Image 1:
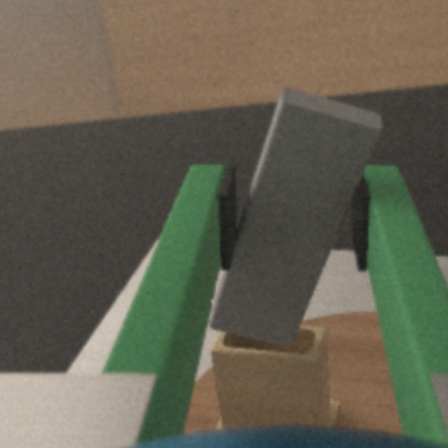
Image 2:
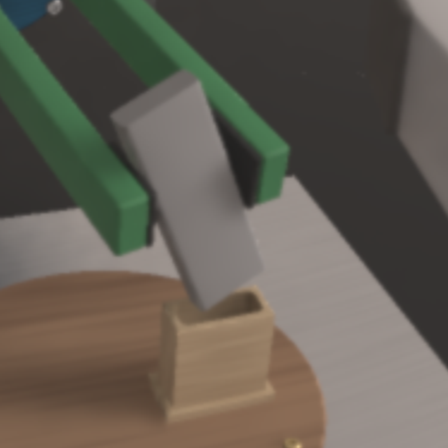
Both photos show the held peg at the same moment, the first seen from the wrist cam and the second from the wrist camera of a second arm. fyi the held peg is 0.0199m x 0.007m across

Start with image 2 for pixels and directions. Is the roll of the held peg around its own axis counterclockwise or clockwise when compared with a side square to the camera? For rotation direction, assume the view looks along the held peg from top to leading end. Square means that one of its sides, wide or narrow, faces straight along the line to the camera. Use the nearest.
counterclockwise
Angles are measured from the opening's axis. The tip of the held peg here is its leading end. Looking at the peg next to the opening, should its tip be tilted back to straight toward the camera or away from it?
Its tip should be tilted back toward the camera.
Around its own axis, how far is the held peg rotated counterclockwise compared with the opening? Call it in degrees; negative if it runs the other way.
12
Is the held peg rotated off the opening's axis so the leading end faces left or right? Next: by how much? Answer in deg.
19 degrees right
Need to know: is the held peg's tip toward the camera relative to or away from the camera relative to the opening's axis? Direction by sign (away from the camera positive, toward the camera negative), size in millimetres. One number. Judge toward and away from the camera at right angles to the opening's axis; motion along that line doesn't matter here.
3.8
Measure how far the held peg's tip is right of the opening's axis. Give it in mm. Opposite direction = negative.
1.8
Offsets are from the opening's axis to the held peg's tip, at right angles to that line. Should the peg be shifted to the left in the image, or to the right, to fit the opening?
It should be shifted to the left.
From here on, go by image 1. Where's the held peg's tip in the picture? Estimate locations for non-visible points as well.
(251,327)
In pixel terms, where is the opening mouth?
(269,338)
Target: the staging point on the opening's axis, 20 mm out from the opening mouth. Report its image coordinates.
(262,268)
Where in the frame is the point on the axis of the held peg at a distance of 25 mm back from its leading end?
(282,243)
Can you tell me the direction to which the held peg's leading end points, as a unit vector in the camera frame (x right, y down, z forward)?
[-0.30, 0.80, 0.52]
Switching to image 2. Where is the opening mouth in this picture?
(218,307)
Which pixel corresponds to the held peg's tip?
(227,282)
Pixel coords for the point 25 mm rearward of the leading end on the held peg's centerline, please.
(199,210)
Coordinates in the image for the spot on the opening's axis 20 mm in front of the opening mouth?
(223,241)
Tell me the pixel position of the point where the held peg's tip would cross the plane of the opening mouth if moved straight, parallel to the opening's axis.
(226,298)
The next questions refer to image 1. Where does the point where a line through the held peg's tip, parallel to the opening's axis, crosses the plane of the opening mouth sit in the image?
(253,344)
